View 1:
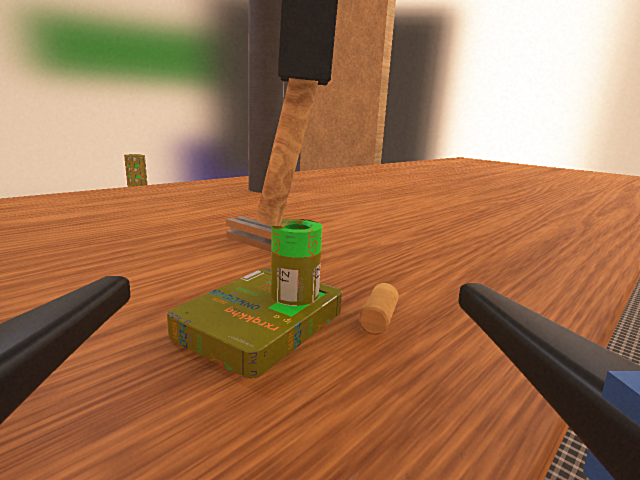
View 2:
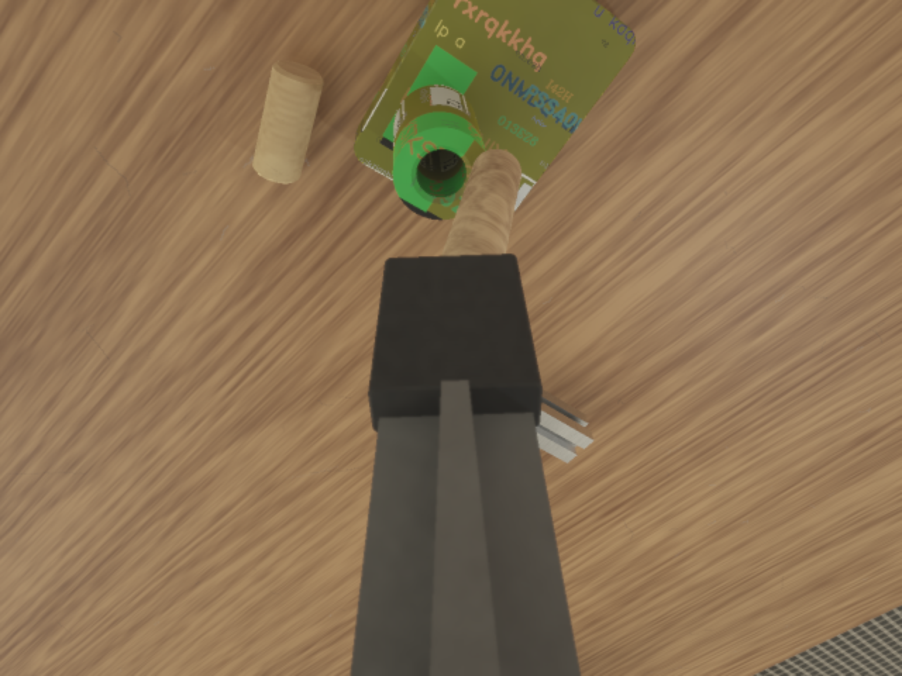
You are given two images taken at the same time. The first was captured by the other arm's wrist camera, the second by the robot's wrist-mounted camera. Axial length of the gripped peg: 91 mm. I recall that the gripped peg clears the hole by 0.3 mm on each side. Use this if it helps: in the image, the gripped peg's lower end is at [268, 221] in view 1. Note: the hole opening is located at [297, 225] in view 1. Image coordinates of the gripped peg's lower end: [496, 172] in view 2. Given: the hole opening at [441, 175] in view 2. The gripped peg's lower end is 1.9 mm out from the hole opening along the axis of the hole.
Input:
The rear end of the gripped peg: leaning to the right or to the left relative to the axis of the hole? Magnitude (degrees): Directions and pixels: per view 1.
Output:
Right, 13°
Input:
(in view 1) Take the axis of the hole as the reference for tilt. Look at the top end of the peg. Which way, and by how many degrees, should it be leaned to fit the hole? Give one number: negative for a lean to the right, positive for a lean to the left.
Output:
+13°
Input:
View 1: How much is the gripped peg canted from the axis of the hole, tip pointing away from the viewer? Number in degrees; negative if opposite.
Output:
0
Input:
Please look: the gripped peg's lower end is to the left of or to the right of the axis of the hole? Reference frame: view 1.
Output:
Left
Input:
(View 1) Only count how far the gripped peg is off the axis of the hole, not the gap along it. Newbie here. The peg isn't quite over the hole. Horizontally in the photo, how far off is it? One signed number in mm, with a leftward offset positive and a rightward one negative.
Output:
+17.3 mm
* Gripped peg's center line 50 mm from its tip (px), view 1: [289, 138]
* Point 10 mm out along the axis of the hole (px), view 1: [297, 209]
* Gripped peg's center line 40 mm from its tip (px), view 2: [480, 233]
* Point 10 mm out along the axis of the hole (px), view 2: [443, 188]
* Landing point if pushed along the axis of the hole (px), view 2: [496, 170]
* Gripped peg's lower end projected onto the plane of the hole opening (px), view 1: [268, 224]
